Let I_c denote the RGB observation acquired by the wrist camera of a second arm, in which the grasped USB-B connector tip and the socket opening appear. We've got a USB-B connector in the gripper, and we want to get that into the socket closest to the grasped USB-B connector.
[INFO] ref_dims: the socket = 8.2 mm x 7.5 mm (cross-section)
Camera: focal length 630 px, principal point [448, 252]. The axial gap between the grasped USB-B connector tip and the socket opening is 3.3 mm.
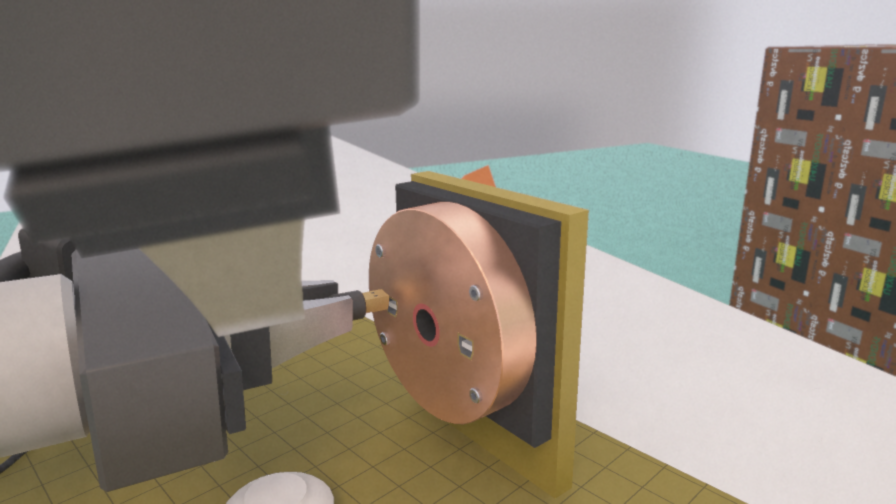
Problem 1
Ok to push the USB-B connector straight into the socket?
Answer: Not yet. Swing the USB-B connector's back end 5.7 degrees toward the bottom of the picture and 6.7 degrees toward the viewer, pivoting on its tip. Twist it 3.2 degrees anticlockwise, as seen from its back end. Move the USB-B connector 3.8 mm toward the bottom of the picture and 2.5 mm away from the viewer. Then slide it straight in.
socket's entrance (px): [391, 306]
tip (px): [385, 299]
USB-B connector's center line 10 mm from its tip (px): [365, 303]
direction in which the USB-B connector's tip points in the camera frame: [0.86, -0.14, 0.48]
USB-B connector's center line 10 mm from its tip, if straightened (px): [366, 305]
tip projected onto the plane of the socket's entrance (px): [391, 297]
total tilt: 8.7 degrees
